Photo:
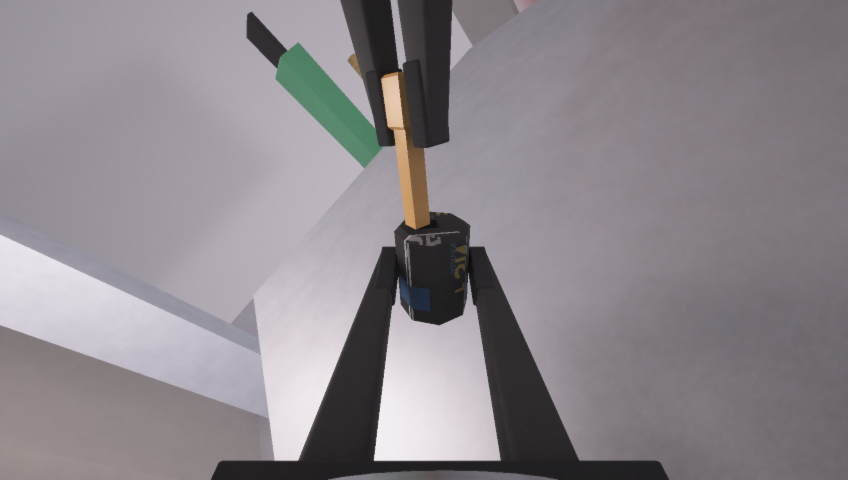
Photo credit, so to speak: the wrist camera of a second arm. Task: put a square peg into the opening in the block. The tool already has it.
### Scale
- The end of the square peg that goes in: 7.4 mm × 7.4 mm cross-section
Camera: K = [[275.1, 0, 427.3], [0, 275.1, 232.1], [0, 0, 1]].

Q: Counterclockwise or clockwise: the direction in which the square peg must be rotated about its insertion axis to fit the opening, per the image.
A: clockwise
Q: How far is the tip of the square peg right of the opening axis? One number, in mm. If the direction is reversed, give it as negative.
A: -4.4
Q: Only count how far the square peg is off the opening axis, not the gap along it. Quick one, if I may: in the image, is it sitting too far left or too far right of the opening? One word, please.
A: left
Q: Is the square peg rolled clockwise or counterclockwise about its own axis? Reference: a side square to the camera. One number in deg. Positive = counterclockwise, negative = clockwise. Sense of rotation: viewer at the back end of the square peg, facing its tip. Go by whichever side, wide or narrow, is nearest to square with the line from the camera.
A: +34
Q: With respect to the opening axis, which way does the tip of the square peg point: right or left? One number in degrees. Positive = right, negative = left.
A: +3
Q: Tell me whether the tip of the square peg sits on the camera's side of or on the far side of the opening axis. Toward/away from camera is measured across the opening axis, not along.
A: Camera's side
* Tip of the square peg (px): (417, 224)
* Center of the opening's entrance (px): (428, 224)
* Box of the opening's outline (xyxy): [417, 219, 439, 229]
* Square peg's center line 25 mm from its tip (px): (411, 163)
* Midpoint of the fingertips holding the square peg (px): (412, 144)
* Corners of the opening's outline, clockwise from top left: (417, 221), (436, 219), (439, 227), (419, 229)
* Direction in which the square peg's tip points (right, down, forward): [0.08, 0.90, 0.43]
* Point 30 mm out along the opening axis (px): (426, 153)
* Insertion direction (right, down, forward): [0.03, 0.90, 0.44]
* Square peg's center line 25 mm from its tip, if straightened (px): (415, 163)
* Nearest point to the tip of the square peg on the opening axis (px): (428, 220)
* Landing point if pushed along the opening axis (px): (418, 228)
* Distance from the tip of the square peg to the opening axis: 5.7 mm
